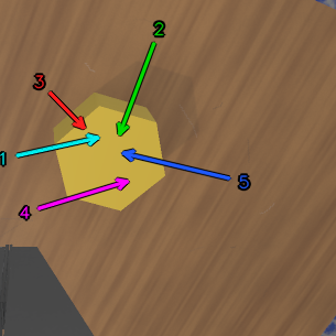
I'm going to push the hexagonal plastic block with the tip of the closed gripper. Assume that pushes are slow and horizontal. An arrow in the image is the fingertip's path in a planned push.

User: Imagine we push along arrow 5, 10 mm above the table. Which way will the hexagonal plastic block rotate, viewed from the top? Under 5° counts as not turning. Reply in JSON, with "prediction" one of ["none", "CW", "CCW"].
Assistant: {"prediction": "none"}
